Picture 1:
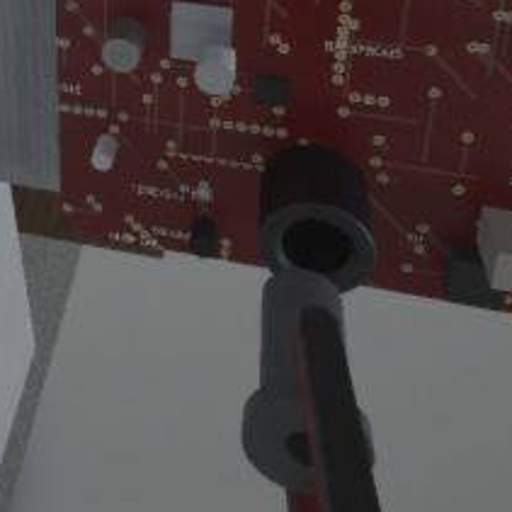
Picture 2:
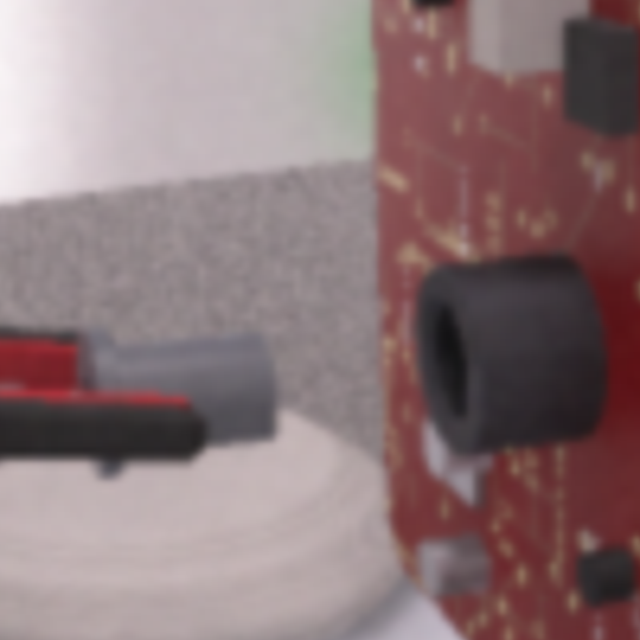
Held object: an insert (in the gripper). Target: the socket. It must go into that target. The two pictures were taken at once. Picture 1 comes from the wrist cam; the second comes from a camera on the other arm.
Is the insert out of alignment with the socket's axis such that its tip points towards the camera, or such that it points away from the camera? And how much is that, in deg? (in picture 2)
0.0°
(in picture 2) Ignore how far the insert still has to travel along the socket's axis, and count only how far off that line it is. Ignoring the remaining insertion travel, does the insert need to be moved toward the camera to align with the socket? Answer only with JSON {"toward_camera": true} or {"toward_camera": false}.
{"toward_camera": true}
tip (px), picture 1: (301, 299)
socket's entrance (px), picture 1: (316, 252)
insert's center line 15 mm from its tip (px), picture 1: (306, 430)
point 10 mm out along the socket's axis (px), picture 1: (319, 315)
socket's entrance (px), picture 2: (444, 361)
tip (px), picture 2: (264, 386)
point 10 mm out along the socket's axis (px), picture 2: (340, 374)
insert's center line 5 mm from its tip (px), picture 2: (213, 391)
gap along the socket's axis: 15 mm
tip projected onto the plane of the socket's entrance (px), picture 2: (415, 368)
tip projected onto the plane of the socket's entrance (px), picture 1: (299, 205)
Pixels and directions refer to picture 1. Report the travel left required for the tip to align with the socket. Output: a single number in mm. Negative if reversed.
-2
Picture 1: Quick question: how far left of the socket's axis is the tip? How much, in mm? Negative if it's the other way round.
2
